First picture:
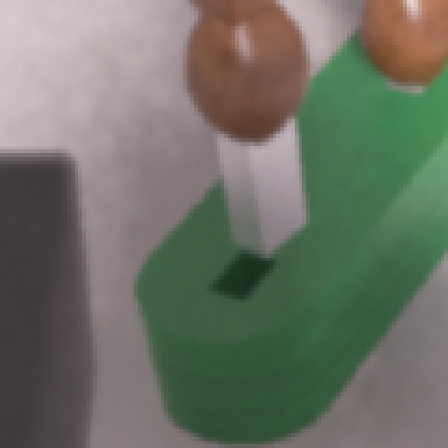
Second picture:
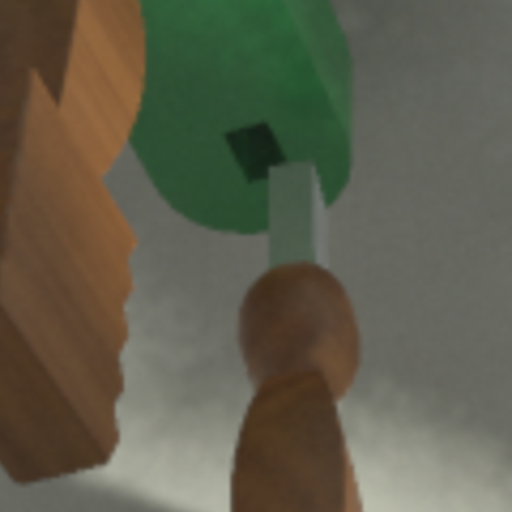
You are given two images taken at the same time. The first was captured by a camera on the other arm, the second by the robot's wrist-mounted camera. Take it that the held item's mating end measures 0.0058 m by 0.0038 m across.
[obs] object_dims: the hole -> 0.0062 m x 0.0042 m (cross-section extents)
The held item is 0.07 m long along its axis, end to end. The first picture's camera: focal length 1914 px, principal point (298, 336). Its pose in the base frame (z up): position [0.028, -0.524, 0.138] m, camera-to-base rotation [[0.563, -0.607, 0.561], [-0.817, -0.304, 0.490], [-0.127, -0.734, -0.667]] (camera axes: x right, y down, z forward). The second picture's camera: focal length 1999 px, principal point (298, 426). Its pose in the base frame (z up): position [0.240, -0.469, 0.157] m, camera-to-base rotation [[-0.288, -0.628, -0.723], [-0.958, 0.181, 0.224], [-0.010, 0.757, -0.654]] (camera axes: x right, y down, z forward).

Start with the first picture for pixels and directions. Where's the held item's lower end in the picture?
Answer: (270, 233)

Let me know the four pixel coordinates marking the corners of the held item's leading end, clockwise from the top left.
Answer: (233, 243), (275, 209), (307, 223), (265, 258)

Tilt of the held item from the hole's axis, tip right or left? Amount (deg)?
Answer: 1° left

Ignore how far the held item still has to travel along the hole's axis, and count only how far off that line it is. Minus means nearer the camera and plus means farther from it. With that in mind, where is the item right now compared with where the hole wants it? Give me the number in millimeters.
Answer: -2.3 mm

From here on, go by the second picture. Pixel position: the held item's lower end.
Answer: (297, 187)

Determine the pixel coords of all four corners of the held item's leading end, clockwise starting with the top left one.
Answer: (268, 165), (313, 158), (326, 209), (282, 216)

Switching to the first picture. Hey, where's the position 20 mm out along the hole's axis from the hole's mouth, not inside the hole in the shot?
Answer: (209, 101)

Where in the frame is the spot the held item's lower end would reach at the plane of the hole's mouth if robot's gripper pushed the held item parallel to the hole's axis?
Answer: (279, 284)

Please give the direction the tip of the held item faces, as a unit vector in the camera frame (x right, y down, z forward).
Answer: [0.10, 0.74, 0.67]

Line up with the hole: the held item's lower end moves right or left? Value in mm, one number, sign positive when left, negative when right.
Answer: +3.2

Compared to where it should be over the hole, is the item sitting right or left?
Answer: right

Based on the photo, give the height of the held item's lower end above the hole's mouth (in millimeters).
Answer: 6.2

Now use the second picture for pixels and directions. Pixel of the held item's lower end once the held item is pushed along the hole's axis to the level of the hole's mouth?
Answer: (298, 139)

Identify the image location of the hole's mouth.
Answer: (257, 152)

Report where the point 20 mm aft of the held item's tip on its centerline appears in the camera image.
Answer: (299, 356)

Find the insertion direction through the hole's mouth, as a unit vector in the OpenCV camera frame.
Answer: [0.01, -0.76, 0.65]

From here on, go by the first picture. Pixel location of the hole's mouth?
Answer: (243, 275)

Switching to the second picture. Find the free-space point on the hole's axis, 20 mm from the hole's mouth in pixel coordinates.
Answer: (251, 316)

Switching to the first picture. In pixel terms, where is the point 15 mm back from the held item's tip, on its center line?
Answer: (251, 97)

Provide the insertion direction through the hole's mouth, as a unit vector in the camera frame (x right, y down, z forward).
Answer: [0.13, 0.73, 0.67]
